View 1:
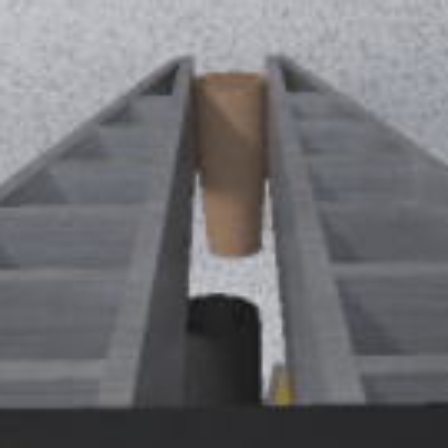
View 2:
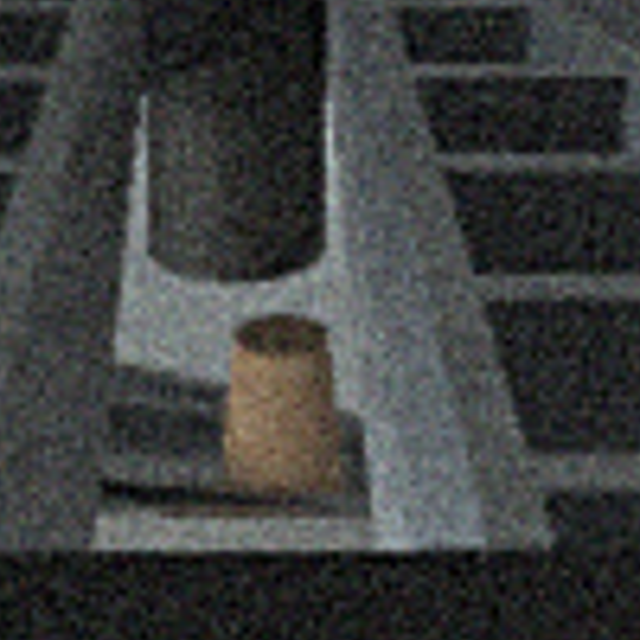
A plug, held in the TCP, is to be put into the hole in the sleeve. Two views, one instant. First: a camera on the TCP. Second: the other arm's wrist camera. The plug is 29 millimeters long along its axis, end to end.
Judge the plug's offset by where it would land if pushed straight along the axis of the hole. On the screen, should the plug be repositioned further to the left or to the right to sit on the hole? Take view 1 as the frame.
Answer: It should be repositioned further to the left.
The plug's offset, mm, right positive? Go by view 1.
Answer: 4 mm
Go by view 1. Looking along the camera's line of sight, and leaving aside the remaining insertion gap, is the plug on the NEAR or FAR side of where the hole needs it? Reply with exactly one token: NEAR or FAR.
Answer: FAR
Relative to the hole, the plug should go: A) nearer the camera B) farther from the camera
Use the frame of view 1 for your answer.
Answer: A
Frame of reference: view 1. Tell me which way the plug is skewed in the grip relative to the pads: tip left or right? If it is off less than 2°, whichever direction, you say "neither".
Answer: neither
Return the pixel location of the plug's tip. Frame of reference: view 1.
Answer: (235, 247)
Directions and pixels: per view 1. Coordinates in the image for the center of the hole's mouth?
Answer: (213, 315)
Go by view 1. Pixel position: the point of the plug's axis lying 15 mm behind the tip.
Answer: (232, 162)
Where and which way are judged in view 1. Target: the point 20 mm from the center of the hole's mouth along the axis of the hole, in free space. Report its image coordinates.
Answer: (208, 202)
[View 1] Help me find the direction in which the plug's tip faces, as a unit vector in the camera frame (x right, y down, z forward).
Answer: [0.04, 0.96, 0.28]
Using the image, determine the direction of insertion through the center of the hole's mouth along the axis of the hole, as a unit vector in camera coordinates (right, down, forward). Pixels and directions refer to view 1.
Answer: [0.04, 0.96, 0.29]
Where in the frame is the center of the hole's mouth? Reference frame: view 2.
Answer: (236, 247)
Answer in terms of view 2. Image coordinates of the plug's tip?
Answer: (281, 334)
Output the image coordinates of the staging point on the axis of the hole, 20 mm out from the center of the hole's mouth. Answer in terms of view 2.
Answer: (237, 447)
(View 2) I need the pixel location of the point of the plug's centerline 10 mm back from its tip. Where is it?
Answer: (282, 432)
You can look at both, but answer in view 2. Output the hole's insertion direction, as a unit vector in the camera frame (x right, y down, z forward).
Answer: [-0.01, -0.96, -0.28]
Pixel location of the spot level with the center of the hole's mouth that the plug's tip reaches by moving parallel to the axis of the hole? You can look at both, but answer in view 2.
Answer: (281, 231)
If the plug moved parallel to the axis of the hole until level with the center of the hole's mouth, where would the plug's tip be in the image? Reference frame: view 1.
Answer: (237, 304)
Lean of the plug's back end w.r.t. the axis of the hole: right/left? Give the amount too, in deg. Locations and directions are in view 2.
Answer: Right, 0.2°
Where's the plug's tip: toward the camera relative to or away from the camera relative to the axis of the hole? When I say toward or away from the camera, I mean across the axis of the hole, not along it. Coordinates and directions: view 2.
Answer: Away
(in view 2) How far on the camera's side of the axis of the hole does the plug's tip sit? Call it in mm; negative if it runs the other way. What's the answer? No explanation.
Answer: -4
